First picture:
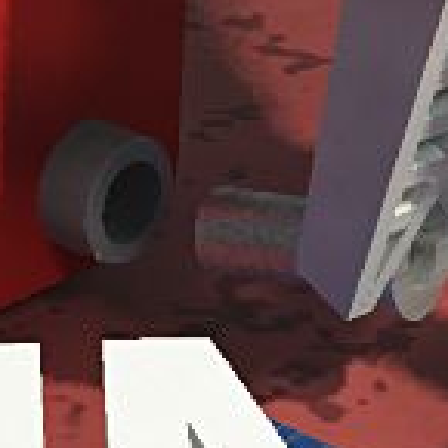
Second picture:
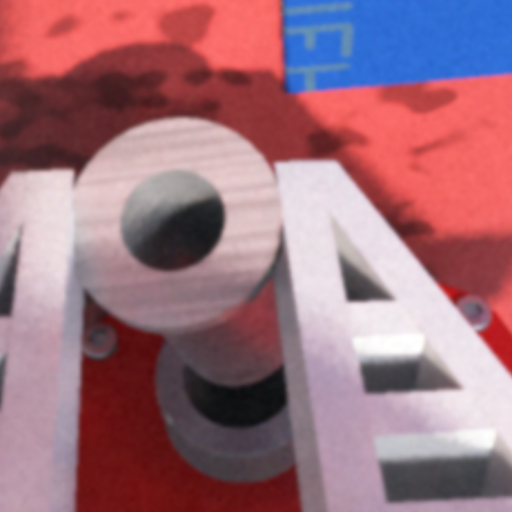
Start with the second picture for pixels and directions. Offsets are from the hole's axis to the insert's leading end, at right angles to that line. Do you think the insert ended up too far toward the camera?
Yes
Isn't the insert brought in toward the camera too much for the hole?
Yes
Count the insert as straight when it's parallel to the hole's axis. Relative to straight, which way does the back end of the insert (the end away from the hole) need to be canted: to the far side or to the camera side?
Far side
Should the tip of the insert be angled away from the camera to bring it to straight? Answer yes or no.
no
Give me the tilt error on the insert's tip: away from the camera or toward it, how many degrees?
Away from the camera, 9°
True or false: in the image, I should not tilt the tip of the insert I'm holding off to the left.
False
